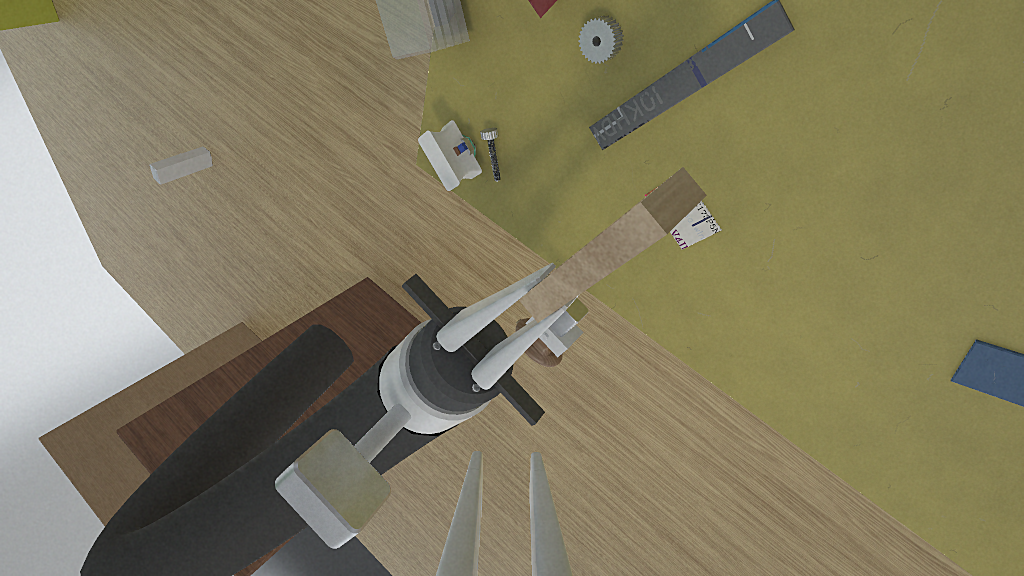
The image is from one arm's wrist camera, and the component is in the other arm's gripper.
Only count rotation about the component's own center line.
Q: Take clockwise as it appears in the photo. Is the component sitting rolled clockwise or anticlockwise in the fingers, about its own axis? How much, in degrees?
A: clockwise, 4°
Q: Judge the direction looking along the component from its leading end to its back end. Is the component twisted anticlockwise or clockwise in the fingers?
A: clockwise
